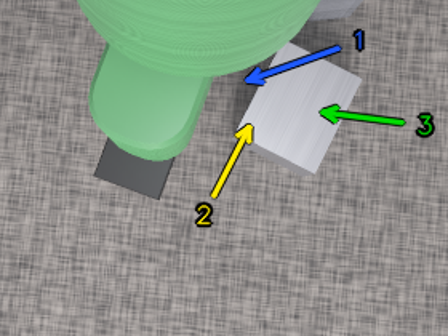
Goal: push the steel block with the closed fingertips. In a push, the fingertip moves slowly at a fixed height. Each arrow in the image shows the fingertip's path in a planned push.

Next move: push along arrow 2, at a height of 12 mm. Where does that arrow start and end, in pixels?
From (214, 195) to (249, 127)

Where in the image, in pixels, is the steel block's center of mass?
(293, 110)

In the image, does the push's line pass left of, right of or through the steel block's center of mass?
Left of it

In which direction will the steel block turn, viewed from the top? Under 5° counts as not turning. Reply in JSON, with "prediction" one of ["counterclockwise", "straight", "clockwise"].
{"prediction": "clockwise"}
